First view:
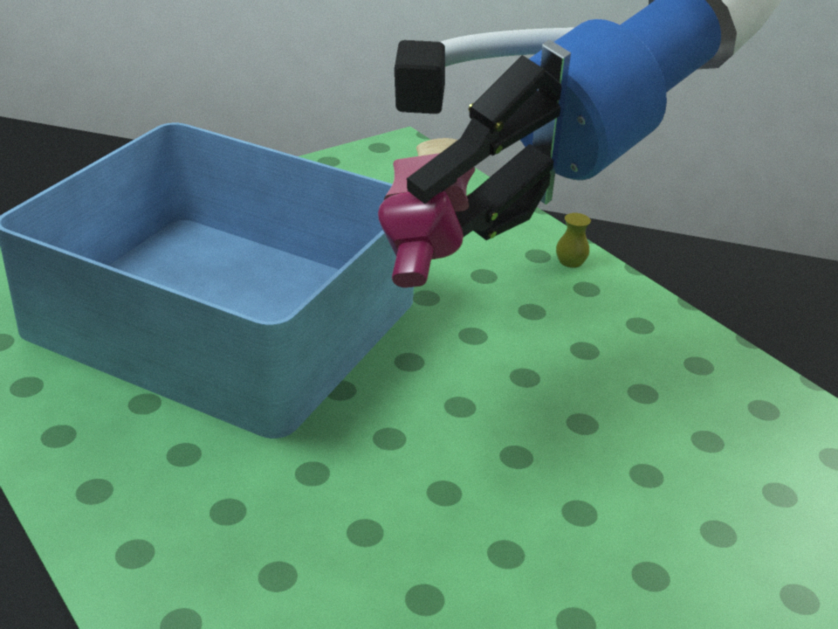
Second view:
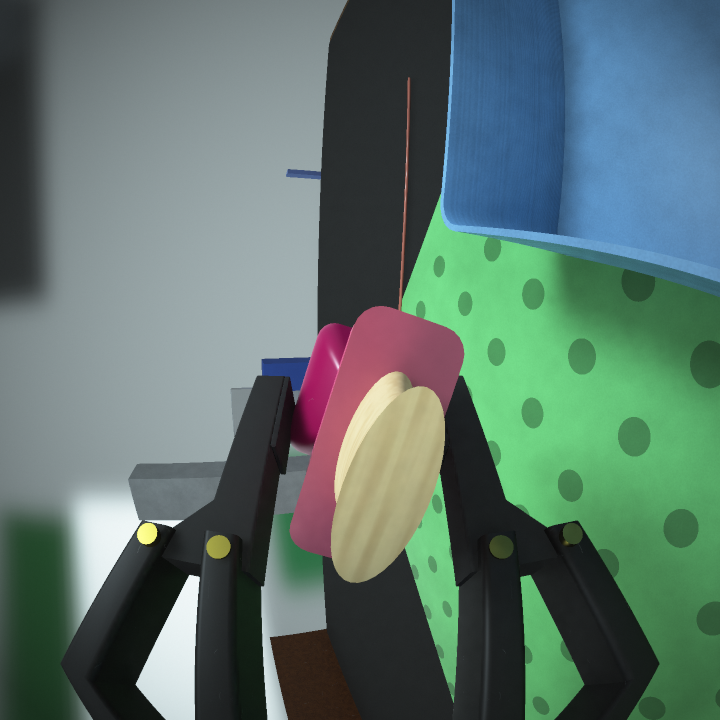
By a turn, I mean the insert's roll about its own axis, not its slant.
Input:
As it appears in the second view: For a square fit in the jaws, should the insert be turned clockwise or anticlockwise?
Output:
Anticlockwise
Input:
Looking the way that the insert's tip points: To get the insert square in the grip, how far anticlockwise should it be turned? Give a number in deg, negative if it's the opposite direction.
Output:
18
